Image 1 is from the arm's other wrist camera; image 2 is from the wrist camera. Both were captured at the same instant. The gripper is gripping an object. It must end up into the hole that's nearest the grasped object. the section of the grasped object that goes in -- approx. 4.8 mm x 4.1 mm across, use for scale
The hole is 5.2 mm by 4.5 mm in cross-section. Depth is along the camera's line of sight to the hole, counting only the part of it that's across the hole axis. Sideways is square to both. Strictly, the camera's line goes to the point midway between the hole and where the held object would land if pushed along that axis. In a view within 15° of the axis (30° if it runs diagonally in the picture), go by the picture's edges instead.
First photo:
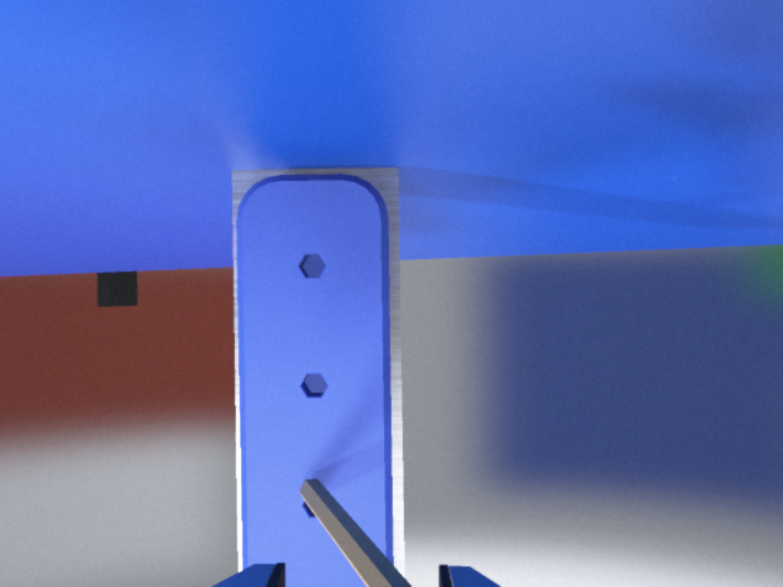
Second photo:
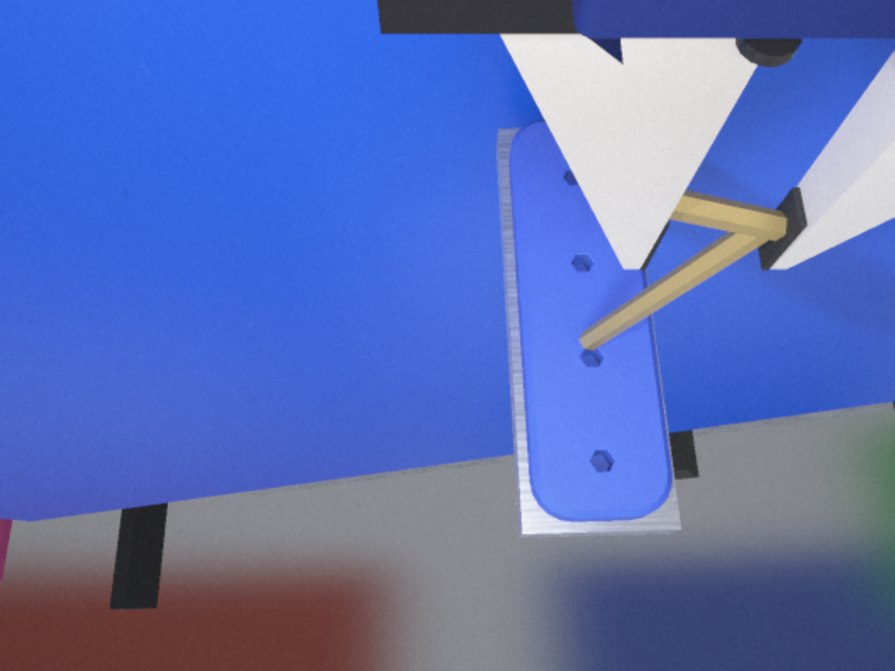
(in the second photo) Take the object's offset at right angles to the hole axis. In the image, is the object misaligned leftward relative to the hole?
Yes
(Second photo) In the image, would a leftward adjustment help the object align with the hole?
No
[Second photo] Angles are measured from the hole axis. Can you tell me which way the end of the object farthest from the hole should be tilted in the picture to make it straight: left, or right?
Left
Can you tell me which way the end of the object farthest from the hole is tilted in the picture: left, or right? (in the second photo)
Right
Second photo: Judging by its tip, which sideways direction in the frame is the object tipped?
Left
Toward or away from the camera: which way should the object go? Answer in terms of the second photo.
Toward the camera
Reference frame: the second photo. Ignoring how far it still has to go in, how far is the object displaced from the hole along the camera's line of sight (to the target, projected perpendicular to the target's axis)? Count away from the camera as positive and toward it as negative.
+2.4 mm
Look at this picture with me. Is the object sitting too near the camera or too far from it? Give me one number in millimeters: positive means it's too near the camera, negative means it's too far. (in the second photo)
-2.4 mm
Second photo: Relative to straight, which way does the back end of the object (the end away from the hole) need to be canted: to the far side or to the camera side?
Camera side
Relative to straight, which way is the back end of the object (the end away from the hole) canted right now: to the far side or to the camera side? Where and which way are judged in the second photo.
Far side
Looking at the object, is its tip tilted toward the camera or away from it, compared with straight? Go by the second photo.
toward
